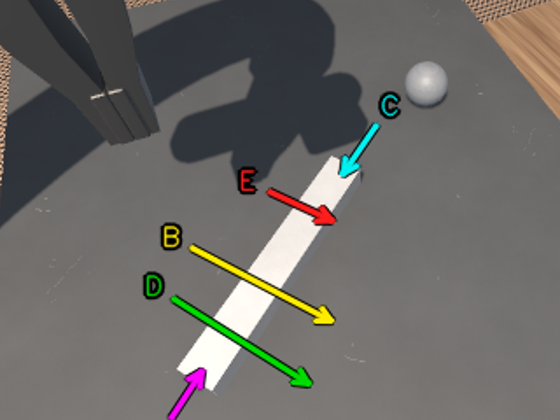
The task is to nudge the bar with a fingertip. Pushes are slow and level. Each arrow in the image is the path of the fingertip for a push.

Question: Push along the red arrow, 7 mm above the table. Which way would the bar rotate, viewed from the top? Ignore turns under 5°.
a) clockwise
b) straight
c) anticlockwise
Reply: a
